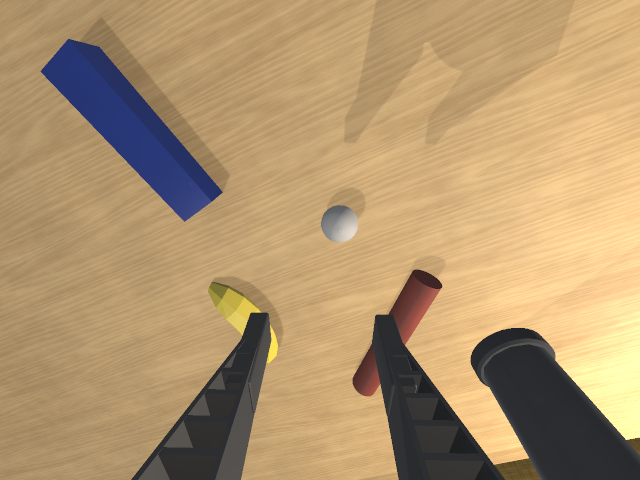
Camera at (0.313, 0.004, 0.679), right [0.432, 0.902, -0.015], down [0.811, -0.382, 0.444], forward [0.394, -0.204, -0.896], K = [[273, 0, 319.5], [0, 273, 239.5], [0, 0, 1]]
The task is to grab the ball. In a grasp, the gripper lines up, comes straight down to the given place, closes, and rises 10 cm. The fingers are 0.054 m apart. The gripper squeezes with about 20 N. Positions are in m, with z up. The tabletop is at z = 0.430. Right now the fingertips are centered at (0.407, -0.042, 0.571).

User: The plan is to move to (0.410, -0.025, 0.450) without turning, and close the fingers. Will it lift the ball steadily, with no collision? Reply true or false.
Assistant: true
